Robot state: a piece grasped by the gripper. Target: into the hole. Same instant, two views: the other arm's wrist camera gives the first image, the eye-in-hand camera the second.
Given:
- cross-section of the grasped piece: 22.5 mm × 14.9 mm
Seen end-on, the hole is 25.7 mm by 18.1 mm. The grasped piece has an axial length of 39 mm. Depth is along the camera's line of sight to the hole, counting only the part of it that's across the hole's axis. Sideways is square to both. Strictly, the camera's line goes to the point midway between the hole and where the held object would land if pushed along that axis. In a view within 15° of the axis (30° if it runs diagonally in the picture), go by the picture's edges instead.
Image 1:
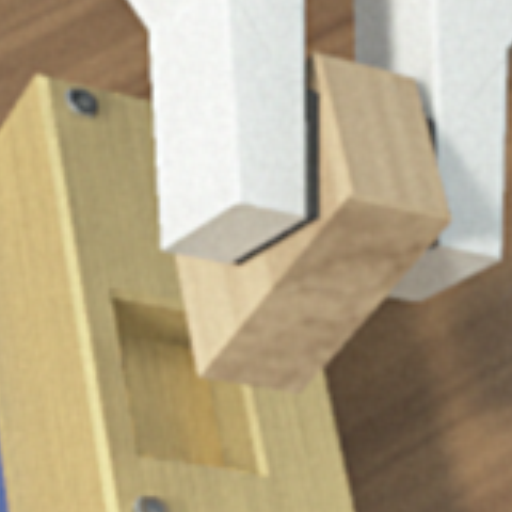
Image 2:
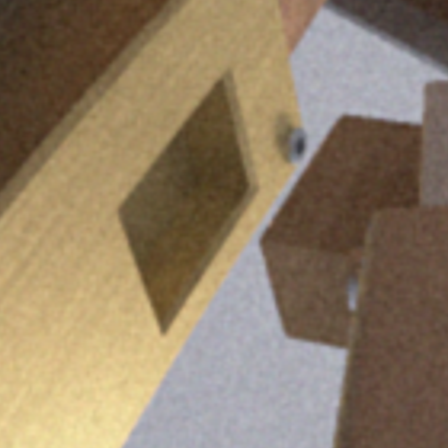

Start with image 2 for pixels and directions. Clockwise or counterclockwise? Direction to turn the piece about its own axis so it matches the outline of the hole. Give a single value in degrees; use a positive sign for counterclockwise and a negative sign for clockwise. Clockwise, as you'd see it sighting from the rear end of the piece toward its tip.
0
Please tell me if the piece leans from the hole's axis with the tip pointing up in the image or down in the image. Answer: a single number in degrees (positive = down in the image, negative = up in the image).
0
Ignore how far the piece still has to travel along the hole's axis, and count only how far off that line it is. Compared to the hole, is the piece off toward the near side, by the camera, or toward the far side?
Toward the far side, 1.0 mm.
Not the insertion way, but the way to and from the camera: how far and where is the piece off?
1.0 mm too far from the camera
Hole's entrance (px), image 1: [188, 380]
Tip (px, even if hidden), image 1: [233, 317]
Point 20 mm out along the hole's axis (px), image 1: [258, 295]
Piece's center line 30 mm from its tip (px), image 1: [347, 177]
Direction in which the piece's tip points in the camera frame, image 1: [-0.50, 0.53, 0.69]
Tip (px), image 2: [309, 222]
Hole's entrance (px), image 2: [195, 198]
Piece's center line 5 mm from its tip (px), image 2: [348, 229]
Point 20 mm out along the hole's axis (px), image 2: [347, 223]
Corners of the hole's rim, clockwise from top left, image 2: [228, 74], [256, 188], [164, 327], [122, 211]
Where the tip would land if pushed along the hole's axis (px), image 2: [198, 204]
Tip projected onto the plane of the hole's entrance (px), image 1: [181, 380]
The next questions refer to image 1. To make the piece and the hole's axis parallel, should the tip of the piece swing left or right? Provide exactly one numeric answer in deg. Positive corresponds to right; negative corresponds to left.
0
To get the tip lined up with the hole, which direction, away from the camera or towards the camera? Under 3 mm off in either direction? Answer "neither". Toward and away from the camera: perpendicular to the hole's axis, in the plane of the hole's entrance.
neither
